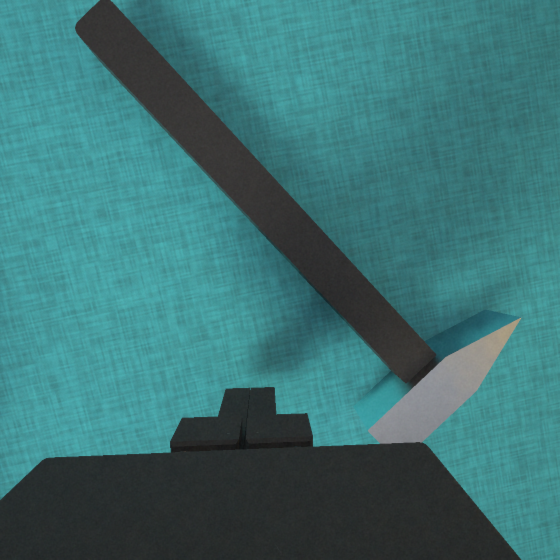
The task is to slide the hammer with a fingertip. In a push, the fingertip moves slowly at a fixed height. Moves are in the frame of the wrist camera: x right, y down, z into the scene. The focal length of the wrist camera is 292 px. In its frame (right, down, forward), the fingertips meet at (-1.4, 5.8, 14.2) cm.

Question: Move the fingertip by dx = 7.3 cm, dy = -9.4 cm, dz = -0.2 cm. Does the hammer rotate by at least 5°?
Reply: Yes

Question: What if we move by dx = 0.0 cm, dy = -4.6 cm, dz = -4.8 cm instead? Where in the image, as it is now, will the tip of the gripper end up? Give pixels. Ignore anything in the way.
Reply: (236, 318)

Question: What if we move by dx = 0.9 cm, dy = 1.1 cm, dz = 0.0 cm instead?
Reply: (269, 421)

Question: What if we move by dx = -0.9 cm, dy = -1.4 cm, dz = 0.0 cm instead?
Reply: (232, 371)

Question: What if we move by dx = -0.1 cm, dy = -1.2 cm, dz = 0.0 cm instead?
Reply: (248, 375)

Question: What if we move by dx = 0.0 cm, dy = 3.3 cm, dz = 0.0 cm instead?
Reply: (250, 467)

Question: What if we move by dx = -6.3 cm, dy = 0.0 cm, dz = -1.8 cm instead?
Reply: (98, 416)
